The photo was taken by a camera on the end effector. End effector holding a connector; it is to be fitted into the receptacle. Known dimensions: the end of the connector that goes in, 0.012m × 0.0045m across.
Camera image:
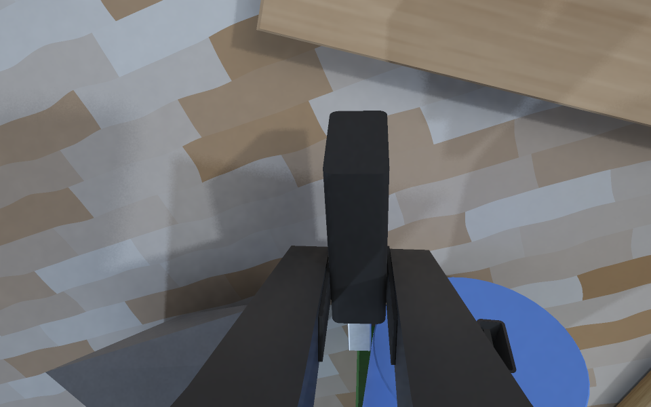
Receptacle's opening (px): (495, 344)
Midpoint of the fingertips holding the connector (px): (359, 263)
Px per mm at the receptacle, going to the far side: 3.7
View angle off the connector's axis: 39°
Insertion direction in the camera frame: [-0.05, 0.80, 0.60]
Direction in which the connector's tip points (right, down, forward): [0.05, 0.79, 0.61]
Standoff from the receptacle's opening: 0.5 mm
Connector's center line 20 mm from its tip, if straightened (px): (369, 256)
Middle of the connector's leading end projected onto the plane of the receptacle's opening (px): (360, 329)
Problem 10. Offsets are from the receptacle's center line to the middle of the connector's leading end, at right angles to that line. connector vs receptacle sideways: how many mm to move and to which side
27.4 mm, right
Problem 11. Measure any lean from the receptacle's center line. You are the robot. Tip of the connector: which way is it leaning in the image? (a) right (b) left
a
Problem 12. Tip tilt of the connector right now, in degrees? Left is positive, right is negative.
-5°
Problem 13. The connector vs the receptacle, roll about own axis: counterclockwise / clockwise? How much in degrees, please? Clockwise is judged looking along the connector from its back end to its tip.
0°
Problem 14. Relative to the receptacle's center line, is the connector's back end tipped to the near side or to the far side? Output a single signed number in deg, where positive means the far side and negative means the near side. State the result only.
-3
